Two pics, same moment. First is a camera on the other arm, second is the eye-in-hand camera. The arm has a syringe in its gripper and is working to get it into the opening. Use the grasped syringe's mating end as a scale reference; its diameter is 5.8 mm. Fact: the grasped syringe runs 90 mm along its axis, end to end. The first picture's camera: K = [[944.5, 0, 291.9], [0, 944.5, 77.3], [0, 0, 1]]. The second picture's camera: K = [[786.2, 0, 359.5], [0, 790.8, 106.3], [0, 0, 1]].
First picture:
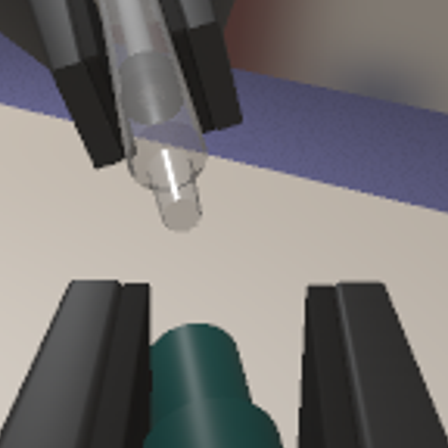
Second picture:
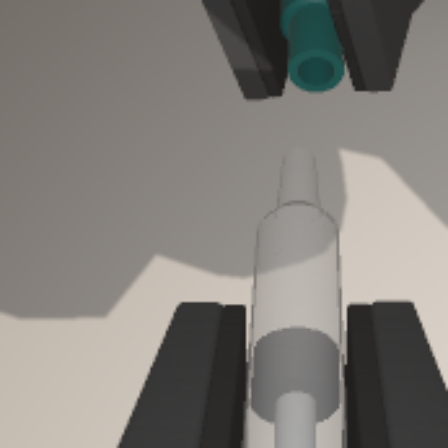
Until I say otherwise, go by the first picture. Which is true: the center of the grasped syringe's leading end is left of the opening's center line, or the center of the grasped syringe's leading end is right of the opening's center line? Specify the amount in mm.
right, 2.3 mm

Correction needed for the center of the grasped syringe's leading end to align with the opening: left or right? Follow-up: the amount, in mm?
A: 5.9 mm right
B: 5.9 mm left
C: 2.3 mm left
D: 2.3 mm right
C

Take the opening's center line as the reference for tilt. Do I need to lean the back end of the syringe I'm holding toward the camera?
No.

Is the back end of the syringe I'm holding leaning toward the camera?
Yes.

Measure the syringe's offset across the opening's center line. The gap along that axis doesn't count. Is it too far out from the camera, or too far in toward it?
Too far in toward the camera, 3.2 mm.

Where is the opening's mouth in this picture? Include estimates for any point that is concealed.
(191, 363)

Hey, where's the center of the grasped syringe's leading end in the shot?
(181, 215)

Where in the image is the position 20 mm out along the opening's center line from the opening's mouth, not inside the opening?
(170, 253)

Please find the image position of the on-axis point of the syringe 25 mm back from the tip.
(157, 116)

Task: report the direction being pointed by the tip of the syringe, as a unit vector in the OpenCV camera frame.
[0.24, 0.43, -0.87]

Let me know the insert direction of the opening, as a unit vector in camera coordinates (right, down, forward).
[0.22, 0.36, -0.90]

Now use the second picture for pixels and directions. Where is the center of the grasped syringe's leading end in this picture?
(299, 159)

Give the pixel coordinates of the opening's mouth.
(316, 71)

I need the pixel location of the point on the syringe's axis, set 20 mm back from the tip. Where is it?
(297, 272)

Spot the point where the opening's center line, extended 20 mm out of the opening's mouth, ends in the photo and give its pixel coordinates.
(316, 162)

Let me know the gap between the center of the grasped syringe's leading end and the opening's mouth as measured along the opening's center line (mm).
22.3 mm

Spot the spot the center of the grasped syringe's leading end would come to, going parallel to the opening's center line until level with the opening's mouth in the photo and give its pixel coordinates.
(300, 57)

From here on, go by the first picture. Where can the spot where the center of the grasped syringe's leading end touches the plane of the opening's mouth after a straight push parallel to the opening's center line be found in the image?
(209, 330)
